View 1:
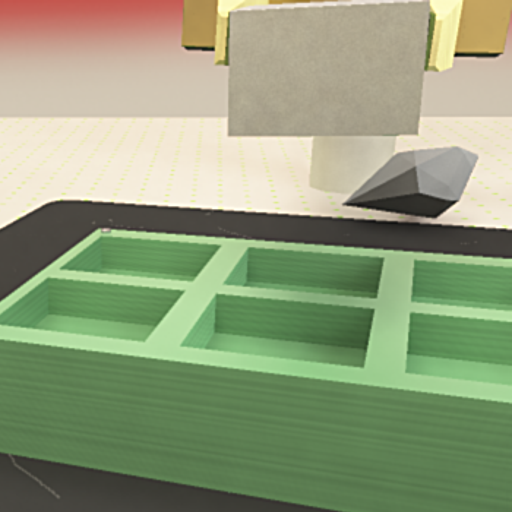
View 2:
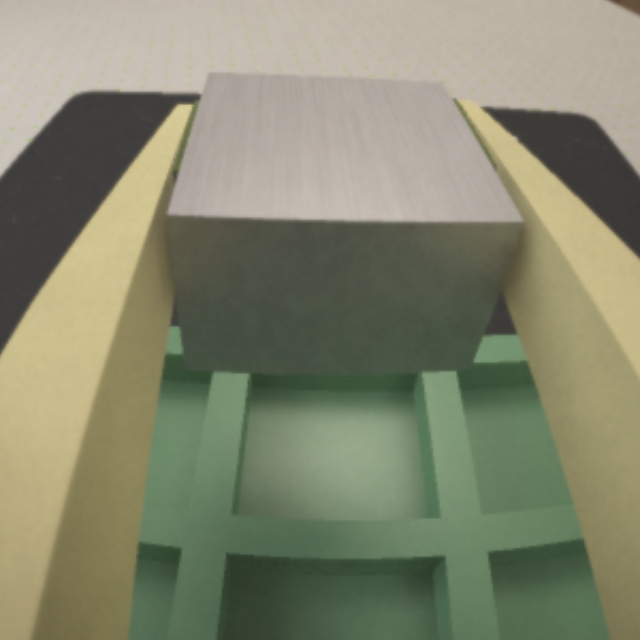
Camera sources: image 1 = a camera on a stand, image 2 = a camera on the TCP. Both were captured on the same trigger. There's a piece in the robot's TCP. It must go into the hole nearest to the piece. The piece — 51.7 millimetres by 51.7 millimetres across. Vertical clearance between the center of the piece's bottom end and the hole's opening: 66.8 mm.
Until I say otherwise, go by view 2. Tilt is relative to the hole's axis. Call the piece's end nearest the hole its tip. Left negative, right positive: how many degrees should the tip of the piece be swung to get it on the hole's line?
1.8°

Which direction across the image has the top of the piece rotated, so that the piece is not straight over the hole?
Right

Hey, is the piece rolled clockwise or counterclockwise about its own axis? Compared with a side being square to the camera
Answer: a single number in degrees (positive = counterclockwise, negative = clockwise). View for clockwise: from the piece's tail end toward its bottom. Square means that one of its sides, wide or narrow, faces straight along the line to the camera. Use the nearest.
+7.5

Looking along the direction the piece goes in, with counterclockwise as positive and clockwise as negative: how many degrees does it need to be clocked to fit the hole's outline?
-3.7°

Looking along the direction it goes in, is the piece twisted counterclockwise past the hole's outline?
Yes.

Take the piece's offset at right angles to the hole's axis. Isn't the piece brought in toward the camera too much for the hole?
Yes

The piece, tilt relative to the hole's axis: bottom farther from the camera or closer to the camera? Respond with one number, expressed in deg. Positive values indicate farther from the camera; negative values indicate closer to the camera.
-0.3

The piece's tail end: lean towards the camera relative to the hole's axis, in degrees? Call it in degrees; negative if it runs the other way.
-0.3
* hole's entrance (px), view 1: [281, 326]
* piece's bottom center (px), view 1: [323, 123]
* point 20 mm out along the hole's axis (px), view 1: [286, 269]
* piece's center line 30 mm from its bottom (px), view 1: [329, 19]
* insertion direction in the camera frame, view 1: [0.02, 0.93, 0.37]
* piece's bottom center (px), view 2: [322, 277]
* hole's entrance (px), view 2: [337, 435]
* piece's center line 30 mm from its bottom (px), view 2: [335, 154]
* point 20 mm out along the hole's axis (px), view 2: [342, 397]
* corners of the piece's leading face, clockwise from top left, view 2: [211, 203], [418, 208], [469, 370], [185, 370]
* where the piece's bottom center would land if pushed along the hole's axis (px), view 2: [311, 441]
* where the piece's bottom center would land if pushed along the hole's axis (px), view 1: [305, 326]
